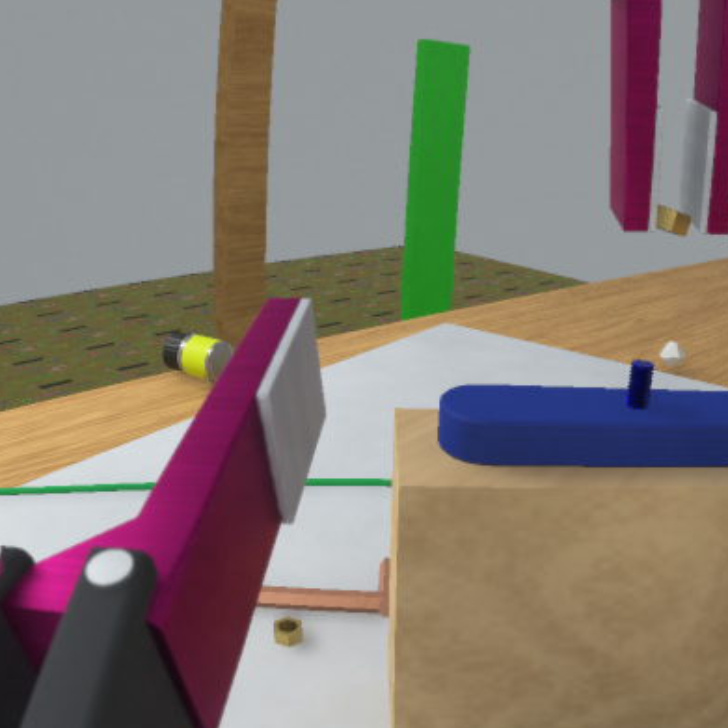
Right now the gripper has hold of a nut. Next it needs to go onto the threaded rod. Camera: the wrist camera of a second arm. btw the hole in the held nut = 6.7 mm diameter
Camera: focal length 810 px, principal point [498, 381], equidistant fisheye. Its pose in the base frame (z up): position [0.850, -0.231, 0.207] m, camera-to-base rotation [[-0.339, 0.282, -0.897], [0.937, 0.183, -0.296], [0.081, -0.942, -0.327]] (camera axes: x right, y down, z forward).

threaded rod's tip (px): [643, 363]
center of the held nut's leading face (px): [663, 229]
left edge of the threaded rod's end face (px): [631, 361]
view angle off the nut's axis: 87°
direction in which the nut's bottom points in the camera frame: [-0.29, 0.91, 0.29]
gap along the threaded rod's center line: 33.7 mm
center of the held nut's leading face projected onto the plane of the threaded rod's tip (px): [645, 366]

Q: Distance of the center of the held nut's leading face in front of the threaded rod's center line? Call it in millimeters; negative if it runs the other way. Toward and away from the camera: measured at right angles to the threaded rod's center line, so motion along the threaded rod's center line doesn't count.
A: 2.4

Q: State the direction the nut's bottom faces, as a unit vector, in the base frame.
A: [0.10, -0.19, -0.98]

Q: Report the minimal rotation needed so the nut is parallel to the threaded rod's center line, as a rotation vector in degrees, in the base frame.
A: [11, 6, 0]

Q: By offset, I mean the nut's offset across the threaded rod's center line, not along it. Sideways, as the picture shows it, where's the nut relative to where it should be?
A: Too far right

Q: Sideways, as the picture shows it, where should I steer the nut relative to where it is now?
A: Further left

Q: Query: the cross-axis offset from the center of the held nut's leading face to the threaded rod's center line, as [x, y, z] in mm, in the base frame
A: [-2.2, -1.0, 0.0]

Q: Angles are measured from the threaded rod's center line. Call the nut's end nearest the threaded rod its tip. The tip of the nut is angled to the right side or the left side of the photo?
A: It is angled to the left side.

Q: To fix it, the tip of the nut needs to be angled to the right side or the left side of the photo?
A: It needs to be angled to the right side.

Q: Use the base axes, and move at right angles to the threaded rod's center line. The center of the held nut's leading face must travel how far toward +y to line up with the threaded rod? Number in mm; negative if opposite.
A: -1.0
